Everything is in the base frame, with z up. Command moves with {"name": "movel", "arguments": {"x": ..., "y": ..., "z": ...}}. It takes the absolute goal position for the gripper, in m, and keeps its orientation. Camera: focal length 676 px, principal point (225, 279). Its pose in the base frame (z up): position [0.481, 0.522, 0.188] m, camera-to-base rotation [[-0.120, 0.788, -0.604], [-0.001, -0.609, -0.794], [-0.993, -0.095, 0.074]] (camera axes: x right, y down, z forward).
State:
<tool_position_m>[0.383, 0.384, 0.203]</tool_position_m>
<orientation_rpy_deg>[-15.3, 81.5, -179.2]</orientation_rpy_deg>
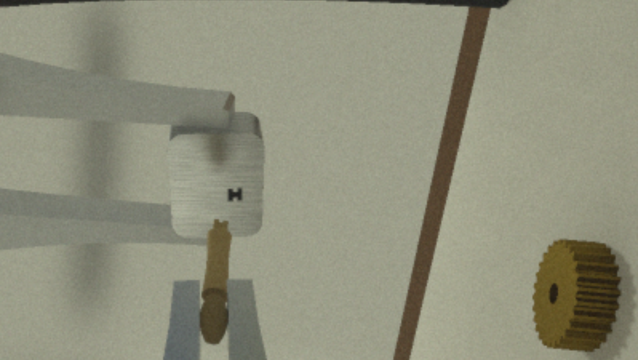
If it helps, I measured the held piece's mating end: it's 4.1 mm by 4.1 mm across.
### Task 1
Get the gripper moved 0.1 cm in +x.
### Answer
{"name": "movel", "arguments": {"x": 0.384, "y": 0.384, "z": 0.203}}
